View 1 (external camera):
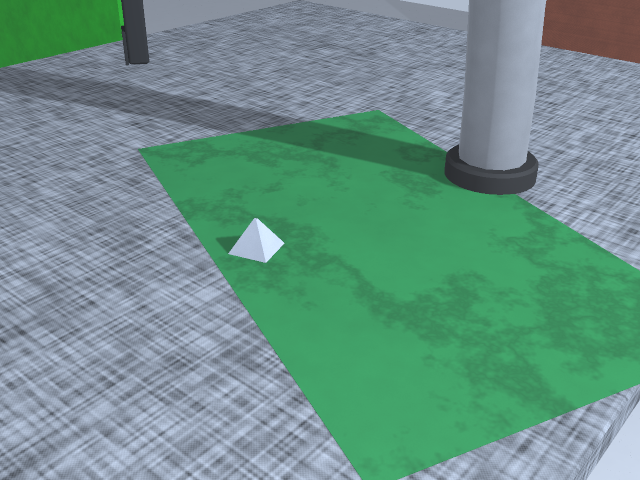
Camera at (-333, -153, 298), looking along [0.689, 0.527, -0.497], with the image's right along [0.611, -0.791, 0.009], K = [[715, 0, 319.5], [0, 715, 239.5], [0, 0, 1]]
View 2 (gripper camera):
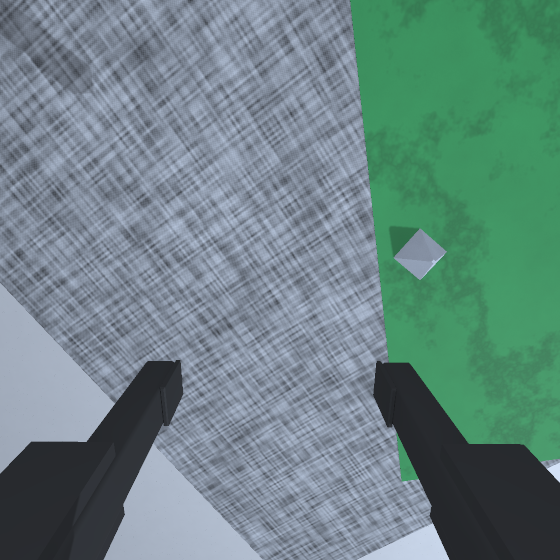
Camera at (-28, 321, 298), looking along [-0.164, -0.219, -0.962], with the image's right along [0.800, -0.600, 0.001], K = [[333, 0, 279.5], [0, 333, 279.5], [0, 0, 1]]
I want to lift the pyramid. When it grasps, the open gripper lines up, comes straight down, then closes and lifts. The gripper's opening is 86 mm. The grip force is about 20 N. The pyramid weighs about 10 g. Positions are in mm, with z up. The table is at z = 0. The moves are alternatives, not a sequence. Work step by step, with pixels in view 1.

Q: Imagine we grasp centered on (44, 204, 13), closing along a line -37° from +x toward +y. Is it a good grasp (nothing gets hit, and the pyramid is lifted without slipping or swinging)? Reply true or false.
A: Open fingertips: (201, 234) and (304, 222)
Their height above the table: 13 mm
Way in: clear.
The fingers overlap it by 14 mm from their tips.
They meet a corner or a slope.
That's too steep for friction to hold.
Answer: false

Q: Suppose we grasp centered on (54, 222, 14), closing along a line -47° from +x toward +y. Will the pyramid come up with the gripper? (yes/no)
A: Open fingertips: (194, 217) and (296, 214)
Their height above the table: 14 mm
Way in: clear.
Between the pads: nothing. They close 10 mm to the side of it.
Answer: no
